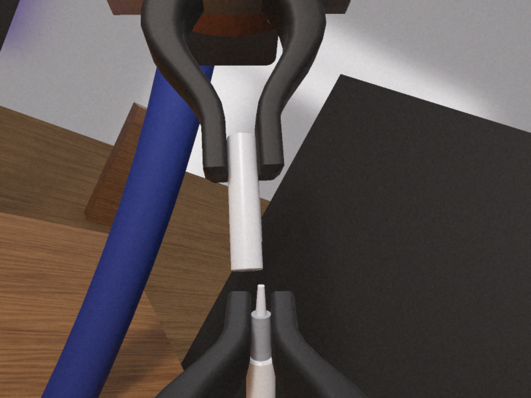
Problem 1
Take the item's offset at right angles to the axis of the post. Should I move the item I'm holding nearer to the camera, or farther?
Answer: I should move it farther.
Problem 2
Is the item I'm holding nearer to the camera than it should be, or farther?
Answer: It's nearer than it should be.
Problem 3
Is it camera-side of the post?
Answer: Yes.
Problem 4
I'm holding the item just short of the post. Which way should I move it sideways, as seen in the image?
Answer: Right.
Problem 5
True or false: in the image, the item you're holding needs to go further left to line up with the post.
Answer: False
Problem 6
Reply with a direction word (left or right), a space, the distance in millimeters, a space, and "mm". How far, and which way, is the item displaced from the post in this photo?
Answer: left 4.3 mm
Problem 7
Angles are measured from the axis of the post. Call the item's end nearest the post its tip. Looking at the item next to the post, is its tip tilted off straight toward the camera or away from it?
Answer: Its tip is tilted off toward the camera.
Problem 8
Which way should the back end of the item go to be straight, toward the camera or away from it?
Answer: Toward the camera, by 25°.
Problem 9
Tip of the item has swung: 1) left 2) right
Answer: 2
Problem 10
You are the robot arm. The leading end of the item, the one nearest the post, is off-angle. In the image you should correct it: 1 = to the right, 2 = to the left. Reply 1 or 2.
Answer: 2
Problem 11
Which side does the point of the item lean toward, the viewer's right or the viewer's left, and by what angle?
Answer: The viewer's right, 3°
